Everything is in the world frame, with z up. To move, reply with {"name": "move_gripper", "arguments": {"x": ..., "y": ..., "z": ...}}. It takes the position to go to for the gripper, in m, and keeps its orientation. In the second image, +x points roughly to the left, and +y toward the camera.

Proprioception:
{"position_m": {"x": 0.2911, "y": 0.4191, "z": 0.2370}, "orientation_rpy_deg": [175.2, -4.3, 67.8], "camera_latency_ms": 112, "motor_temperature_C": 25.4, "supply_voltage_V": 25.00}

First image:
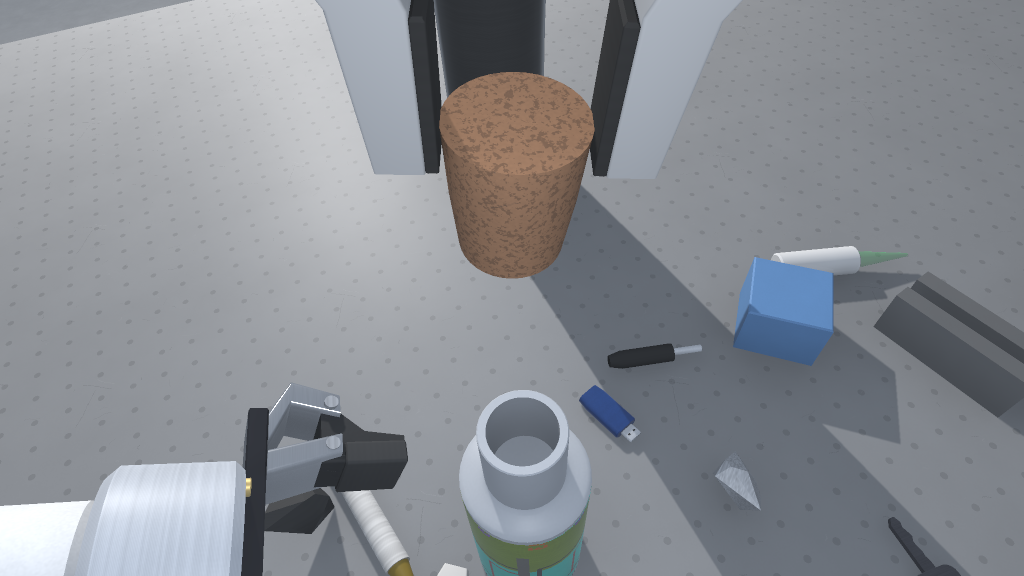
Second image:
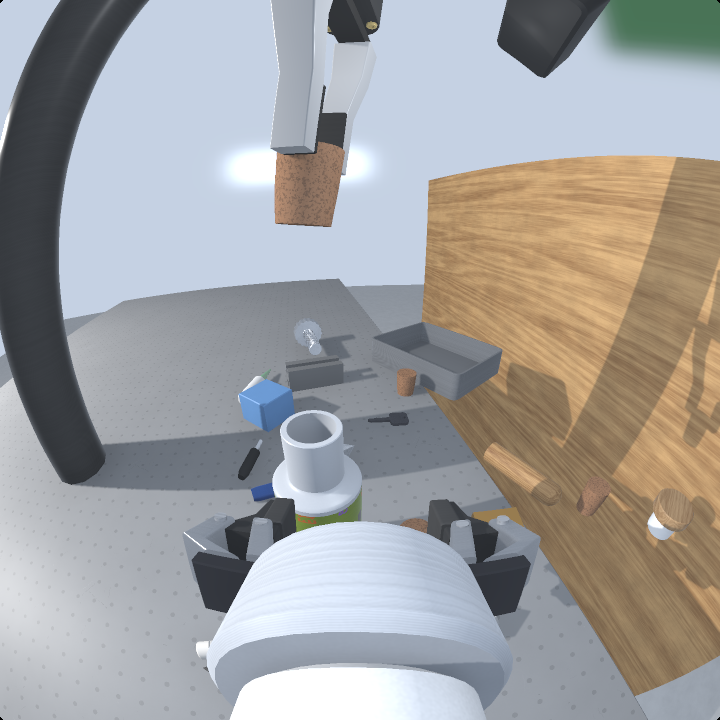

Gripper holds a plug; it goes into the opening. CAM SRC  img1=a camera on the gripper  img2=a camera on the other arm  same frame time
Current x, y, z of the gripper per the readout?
{"x": 0.2911, "y": 0.4191, "z": 0.2370}
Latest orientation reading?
[175.2, -4.3, 67.8]
